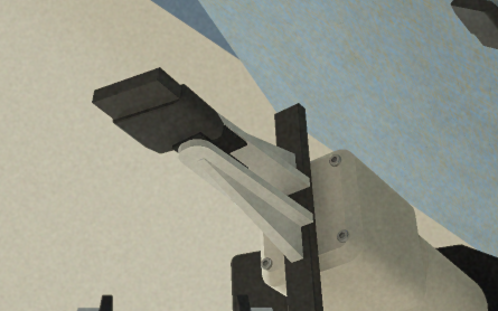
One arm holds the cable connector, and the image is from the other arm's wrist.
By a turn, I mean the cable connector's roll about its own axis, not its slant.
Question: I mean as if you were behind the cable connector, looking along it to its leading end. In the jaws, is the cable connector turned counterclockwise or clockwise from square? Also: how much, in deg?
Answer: counterclockwise, 9 deg

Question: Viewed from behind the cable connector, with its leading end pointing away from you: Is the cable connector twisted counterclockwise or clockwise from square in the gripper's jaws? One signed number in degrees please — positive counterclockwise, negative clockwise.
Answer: 9
